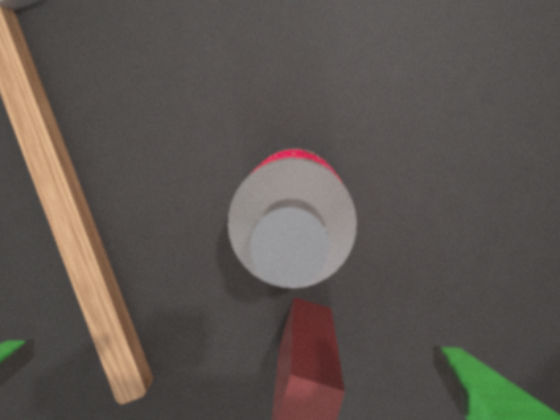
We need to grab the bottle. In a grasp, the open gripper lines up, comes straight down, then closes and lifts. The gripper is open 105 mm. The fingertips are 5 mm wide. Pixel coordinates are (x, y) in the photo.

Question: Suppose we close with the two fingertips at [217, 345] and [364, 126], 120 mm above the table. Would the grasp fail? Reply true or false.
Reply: false
